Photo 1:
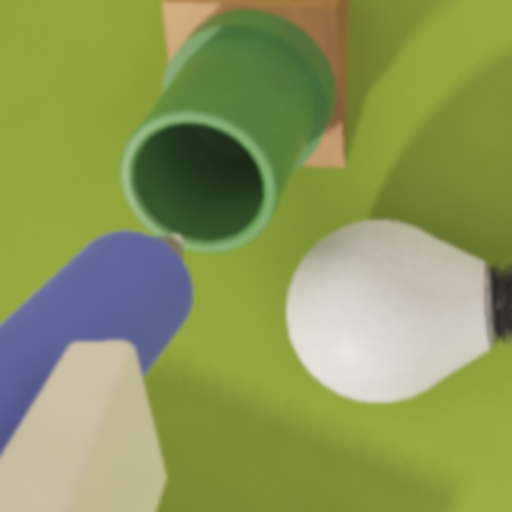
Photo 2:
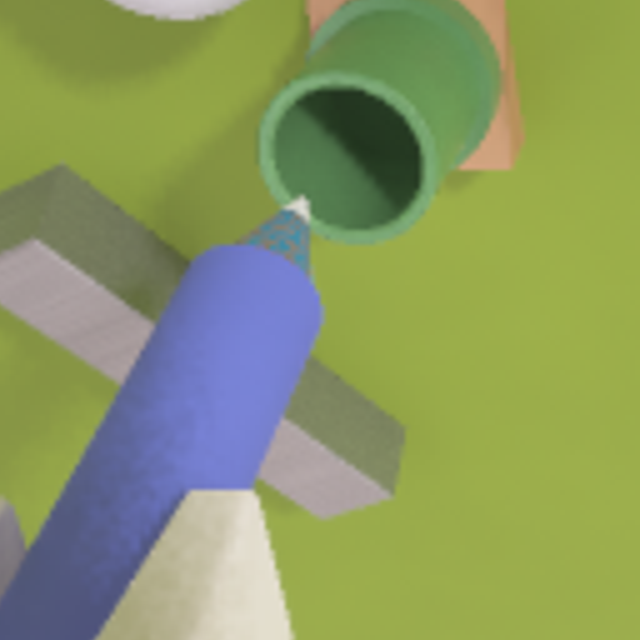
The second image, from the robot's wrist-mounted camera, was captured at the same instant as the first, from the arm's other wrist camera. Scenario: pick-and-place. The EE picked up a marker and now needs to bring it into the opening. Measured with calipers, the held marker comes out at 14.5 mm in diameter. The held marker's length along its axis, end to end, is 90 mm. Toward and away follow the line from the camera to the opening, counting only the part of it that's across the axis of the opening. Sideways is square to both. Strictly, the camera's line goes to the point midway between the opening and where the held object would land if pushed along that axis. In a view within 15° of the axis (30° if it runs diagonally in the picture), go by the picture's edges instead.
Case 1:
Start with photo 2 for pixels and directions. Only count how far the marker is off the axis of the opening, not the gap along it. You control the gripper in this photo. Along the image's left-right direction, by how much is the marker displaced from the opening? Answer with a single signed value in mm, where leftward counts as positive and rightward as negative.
+1 mm
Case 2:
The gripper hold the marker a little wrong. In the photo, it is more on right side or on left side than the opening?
Left side
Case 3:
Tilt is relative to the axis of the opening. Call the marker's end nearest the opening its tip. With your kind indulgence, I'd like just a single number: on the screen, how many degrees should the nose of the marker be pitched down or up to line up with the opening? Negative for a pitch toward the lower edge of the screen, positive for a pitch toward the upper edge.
-10°
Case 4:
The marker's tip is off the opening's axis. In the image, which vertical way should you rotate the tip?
Down
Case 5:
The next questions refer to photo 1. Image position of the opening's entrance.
(198, 184)
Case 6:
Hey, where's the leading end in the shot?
(177, 239)
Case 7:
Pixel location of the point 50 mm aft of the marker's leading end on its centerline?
(46, 383)
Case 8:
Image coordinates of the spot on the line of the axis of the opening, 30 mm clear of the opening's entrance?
(138, 286)
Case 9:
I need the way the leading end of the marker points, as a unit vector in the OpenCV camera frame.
[-0.01, -0.35, 0.94]
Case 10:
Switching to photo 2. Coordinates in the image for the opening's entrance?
(346, 161)
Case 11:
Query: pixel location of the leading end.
(302, 203)
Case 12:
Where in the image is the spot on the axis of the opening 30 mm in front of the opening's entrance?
(279, 253)
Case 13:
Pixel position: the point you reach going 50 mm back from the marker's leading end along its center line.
(162, 486)
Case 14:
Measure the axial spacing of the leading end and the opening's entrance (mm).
16 mm
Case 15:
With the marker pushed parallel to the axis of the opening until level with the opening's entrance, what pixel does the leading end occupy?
(336, 157)
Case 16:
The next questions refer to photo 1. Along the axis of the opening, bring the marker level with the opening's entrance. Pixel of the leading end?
(207, 188)
